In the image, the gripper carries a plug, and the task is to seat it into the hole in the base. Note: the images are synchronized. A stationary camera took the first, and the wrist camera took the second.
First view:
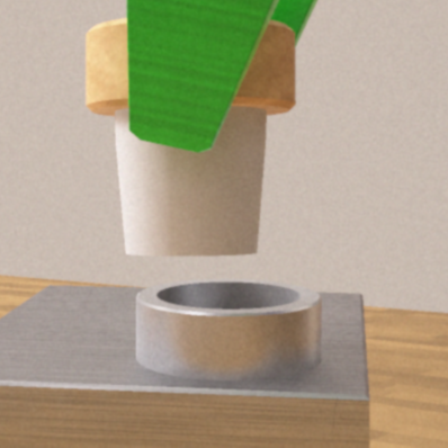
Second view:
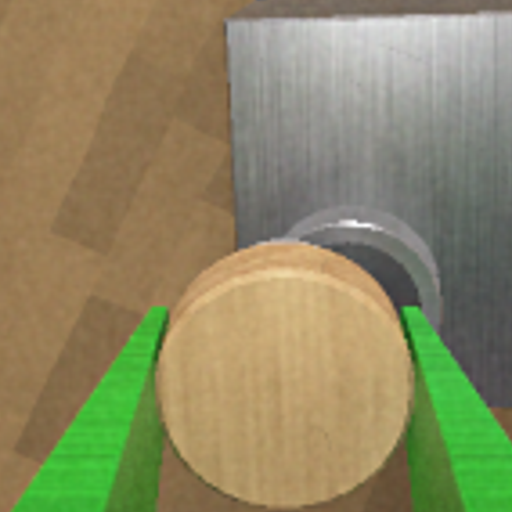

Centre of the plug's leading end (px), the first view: (191, 253)
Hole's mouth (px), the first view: (228, 294)
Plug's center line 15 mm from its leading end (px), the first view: (191, 167)
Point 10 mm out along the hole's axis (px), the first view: (228, 240)
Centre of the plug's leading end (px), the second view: (284, 301)
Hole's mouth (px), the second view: (349, 310)
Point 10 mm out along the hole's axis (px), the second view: (346, 331)
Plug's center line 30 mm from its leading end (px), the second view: (284, 369)
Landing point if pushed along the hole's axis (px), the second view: (290, 283)
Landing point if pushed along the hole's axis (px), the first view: (191, 305)
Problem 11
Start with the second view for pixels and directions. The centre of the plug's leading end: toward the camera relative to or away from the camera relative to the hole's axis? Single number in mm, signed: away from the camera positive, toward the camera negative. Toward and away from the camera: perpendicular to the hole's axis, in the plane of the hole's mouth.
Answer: -3
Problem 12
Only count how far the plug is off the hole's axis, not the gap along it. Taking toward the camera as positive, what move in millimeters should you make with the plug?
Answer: -3 mm
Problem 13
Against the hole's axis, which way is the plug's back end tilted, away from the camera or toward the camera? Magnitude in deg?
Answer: Toward, 2.4 degrees
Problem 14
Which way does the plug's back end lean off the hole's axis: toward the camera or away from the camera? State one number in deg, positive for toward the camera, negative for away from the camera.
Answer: 2.4
